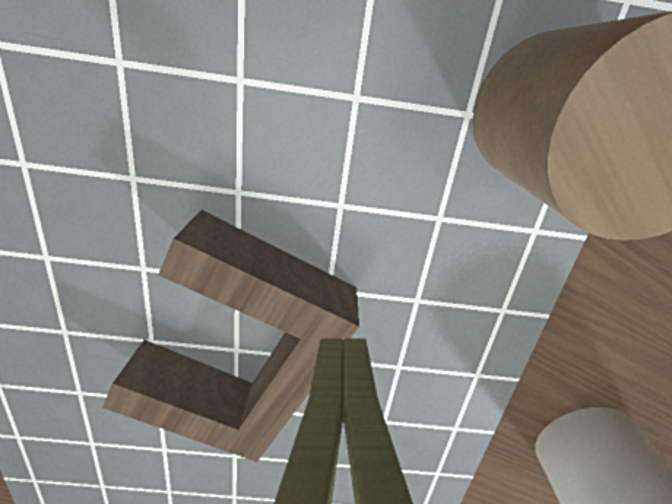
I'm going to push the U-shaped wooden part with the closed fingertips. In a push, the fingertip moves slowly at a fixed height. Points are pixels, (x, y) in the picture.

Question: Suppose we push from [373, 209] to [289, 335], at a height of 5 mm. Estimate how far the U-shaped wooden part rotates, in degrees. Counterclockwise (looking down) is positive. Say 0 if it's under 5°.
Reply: -9
